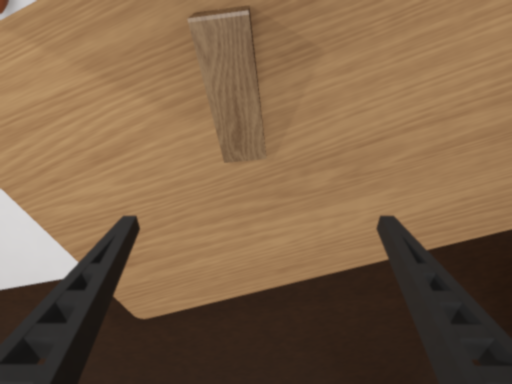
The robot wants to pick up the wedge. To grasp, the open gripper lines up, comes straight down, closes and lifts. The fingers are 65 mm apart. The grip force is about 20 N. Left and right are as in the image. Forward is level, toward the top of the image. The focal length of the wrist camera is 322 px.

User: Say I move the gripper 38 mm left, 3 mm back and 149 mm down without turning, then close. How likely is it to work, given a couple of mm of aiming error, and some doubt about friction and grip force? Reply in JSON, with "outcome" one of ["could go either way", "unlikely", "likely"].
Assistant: {"outcome": "unlikely"}

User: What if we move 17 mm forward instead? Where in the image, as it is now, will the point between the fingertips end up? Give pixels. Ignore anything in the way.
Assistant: [258, 167]

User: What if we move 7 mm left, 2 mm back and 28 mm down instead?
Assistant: [238, 173]
